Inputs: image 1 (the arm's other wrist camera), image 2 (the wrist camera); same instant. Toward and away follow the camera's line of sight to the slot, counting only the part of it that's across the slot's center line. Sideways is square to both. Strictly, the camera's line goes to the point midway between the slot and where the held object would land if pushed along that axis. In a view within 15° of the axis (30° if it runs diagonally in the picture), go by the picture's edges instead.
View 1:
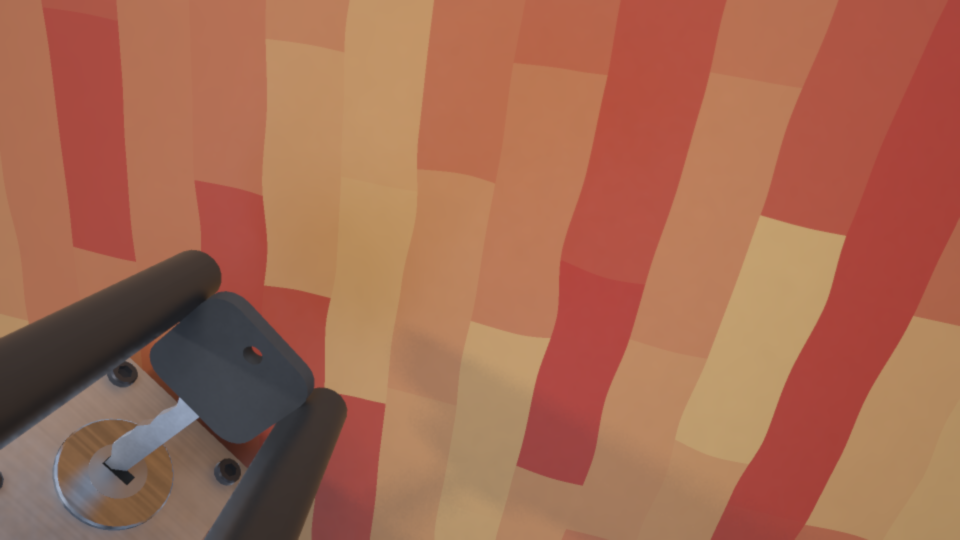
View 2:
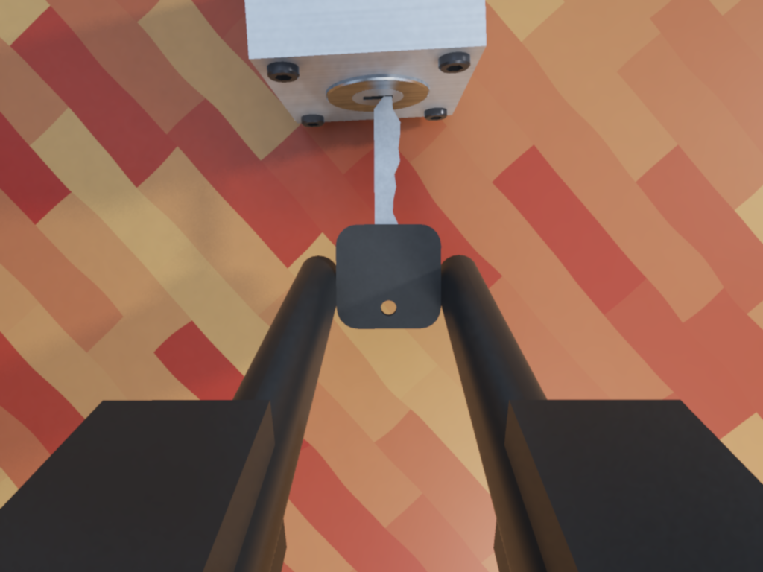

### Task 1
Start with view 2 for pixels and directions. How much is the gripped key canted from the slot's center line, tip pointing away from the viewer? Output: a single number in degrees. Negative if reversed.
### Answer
0
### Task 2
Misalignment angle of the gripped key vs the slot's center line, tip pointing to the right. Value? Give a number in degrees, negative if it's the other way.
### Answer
2
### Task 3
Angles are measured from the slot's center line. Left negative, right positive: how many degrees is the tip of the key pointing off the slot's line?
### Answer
2°
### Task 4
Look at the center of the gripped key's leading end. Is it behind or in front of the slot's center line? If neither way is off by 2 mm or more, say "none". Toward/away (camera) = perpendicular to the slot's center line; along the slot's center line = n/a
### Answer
none
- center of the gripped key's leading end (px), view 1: (111, 462)
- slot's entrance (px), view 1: (118, 470)
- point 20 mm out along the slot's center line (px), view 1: (165, 430)
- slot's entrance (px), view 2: (377, 97)
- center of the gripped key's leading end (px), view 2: (387, 97)
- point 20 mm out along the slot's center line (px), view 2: (381, 178)
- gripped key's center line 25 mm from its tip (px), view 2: (388, 199)
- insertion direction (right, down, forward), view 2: [-0.05, -1.00, -0.09]
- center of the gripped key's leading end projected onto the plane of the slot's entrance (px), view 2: (387, 97)
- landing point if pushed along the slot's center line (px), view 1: (111, 462)
